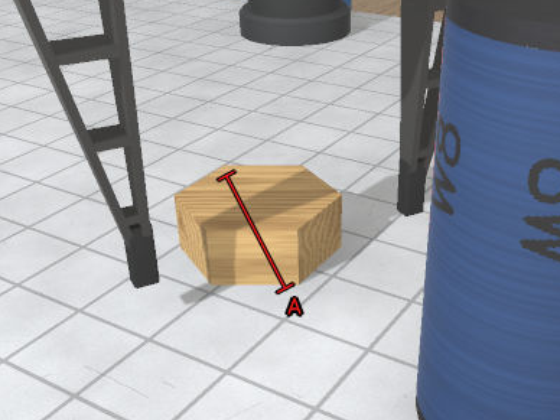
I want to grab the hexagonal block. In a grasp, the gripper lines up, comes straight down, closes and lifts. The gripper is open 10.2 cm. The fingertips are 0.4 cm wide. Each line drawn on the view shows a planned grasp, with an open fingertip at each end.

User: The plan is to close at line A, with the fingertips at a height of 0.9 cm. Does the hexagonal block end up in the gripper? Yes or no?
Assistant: Yes
